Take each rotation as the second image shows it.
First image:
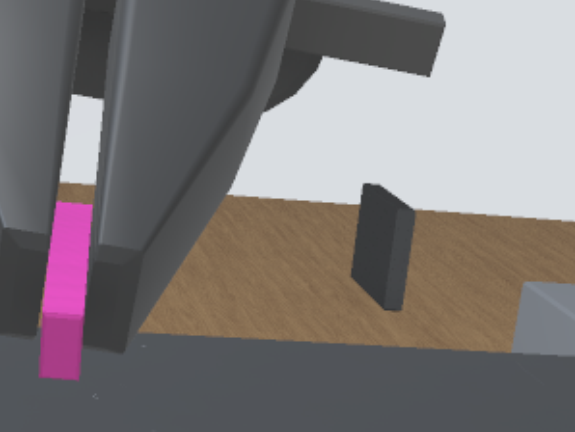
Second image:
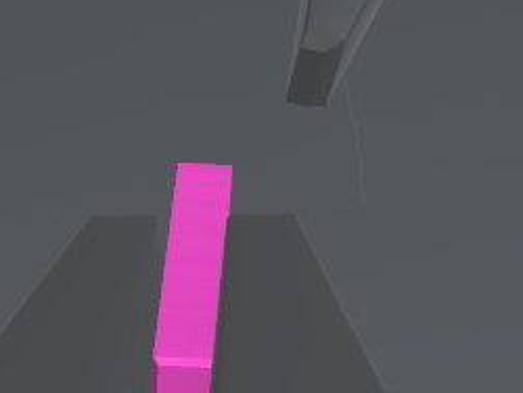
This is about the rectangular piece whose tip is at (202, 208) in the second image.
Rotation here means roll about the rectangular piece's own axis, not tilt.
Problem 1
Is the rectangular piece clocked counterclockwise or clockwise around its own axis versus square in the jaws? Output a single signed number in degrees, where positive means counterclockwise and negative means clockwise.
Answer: -5
